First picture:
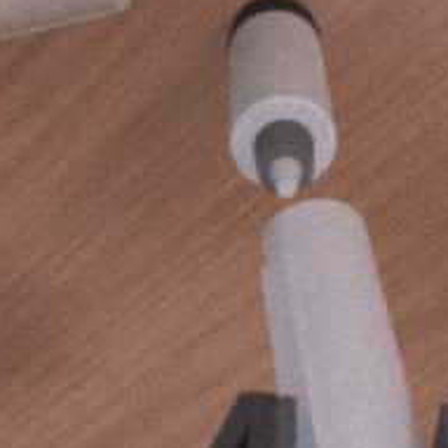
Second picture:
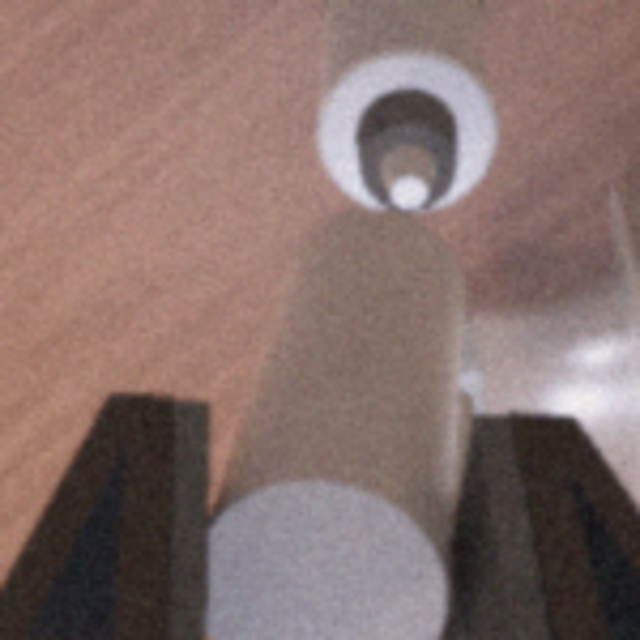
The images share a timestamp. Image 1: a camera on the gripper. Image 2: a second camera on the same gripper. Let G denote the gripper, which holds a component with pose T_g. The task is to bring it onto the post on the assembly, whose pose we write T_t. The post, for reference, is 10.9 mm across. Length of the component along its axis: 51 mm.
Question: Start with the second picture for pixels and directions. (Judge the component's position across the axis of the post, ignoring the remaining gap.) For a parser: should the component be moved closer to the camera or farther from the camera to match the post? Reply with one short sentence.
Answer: It should be moved closer to the camera.

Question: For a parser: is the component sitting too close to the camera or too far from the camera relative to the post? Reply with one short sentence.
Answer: It is too far from the camera.

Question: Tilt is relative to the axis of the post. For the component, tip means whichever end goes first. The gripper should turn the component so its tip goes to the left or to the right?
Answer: So the tip goes to the left.

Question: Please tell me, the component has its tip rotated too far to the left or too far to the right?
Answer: Too far to the right.

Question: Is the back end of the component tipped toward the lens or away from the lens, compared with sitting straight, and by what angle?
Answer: Toward the lens, 7°

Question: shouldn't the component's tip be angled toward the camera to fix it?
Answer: yes

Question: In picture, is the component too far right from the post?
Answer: No
